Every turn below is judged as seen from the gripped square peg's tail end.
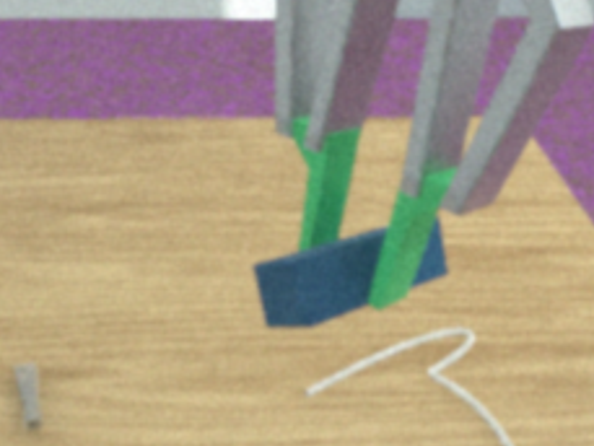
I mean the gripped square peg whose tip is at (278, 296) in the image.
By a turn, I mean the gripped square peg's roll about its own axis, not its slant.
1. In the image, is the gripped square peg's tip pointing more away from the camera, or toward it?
Toward
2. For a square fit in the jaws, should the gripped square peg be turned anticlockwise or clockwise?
Anticlockwise
